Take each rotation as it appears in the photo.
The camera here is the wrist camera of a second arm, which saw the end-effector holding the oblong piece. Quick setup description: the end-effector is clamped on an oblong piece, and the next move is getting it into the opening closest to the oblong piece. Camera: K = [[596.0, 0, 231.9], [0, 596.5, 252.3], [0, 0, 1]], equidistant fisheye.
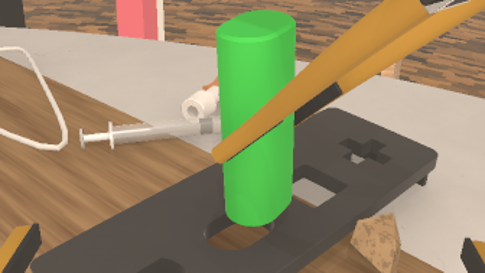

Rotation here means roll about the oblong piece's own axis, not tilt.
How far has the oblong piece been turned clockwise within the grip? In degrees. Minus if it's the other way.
-10
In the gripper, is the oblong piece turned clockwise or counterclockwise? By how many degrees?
Counterclockwise, 10 degrees
